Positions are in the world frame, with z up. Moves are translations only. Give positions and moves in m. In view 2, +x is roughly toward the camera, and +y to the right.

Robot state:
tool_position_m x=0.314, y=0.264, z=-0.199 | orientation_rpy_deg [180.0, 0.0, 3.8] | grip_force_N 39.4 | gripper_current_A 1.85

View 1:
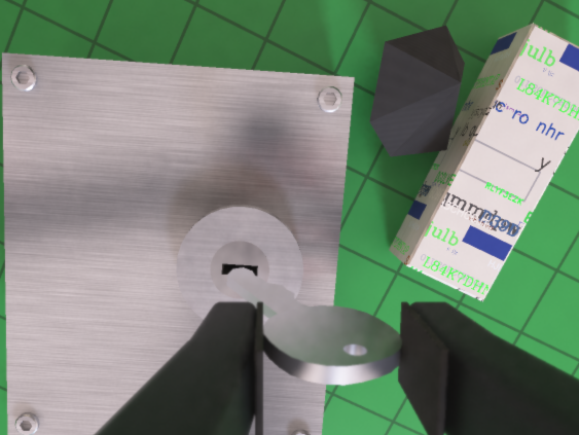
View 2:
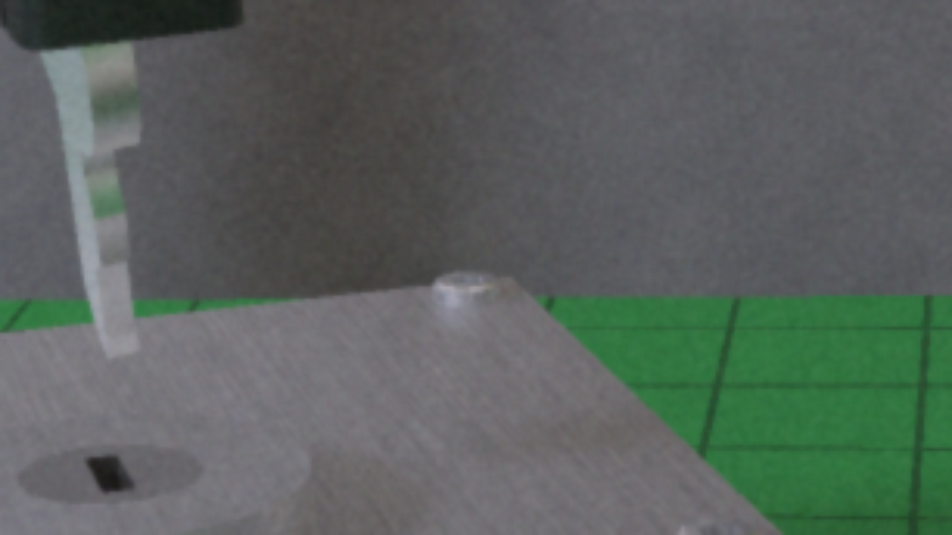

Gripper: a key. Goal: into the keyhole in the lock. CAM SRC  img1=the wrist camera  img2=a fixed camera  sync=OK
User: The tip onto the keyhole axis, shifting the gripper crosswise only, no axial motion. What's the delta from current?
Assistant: x=0.000, y=-0.001, z=0.000
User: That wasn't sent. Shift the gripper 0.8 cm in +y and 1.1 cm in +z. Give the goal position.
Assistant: x=0.314, y=0.272, z=-0.188
